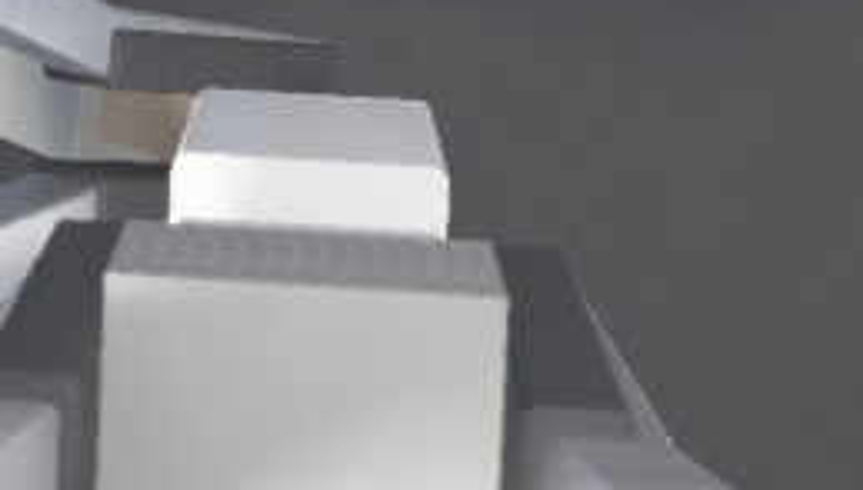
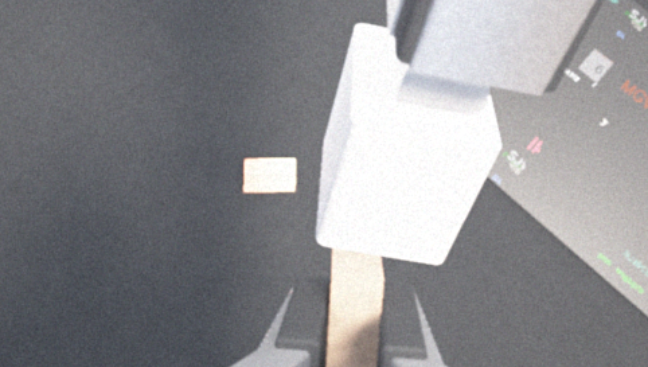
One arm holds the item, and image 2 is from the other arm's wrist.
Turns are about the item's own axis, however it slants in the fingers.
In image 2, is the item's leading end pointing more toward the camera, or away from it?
Away

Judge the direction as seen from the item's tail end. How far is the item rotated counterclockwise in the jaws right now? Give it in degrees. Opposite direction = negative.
0
